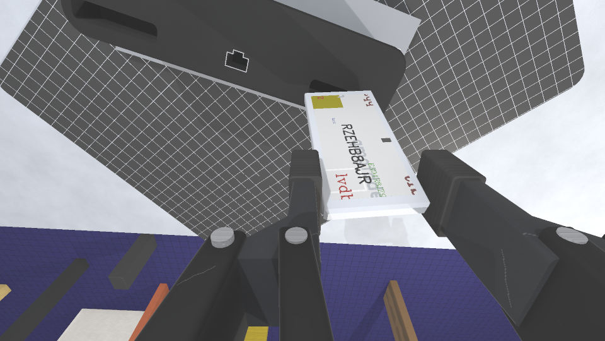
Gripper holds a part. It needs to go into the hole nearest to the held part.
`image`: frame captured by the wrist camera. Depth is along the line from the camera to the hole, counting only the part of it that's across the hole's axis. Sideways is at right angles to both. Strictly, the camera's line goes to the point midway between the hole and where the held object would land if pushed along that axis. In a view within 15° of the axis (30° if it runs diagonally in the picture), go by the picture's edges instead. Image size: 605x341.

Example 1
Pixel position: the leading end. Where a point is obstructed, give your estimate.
(337, 95)
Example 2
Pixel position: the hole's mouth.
(342, 97)
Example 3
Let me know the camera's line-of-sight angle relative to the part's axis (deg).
33°
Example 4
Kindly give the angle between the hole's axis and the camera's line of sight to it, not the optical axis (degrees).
17°
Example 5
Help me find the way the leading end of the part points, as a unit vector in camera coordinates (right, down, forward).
[-0.09, -0.73, 0.68]
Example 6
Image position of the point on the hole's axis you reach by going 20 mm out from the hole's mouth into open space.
(347, 107)
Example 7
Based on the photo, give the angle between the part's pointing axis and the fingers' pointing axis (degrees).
22°
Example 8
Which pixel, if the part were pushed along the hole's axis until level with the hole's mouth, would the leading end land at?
(336, 93)
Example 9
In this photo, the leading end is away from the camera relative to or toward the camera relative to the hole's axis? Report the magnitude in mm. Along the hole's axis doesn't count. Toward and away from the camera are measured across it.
Toward, 4.0 mm
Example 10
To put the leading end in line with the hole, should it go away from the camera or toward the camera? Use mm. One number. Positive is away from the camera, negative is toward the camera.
4.0
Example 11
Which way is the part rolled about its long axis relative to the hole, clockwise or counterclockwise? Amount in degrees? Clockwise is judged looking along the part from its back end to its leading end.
Counterclockwise, 18°
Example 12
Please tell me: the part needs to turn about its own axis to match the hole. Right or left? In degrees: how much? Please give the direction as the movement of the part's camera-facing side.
Right, 18°
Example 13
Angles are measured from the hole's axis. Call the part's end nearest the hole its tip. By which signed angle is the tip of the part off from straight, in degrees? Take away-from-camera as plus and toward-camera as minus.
-17°
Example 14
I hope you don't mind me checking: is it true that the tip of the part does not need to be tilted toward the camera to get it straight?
Yes
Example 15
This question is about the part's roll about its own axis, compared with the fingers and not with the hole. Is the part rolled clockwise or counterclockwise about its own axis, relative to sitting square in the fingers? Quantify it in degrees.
0°
